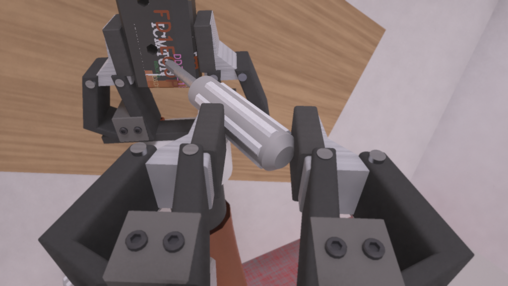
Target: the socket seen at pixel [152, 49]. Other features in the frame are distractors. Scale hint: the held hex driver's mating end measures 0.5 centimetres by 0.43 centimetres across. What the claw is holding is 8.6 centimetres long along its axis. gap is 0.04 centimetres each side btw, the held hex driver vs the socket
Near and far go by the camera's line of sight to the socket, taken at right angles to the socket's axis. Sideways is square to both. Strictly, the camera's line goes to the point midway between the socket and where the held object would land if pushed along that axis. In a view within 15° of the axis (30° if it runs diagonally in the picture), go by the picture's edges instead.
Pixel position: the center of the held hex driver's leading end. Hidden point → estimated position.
(169, 64)

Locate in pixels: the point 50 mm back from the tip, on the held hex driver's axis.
(224, 109)

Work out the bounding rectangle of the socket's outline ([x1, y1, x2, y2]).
[146, 44, 157, 54]

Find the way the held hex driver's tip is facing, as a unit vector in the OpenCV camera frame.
[-0.61, -0.51, 0.61]

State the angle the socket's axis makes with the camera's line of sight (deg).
26°

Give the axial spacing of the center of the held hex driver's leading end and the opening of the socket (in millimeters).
3.0 mm

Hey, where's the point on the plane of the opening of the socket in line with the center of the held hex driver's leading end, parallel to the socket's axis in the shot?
(169, 61)

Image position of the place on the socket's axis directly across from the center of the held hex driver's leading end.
(151, 52)

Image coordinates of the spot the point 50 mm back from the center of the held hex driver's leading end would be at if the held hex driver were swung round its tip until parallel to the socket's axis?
(148, 122)

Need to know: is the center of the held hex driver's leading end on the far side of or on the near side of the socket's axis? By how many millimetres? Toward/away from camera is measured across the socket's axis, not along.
far side, 1.8 mm

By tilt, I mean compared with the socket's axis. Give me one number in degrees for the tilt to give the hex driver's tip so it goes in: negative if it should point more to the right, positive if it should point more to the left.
-30°

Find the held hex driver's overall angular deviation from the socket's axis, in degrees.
35°
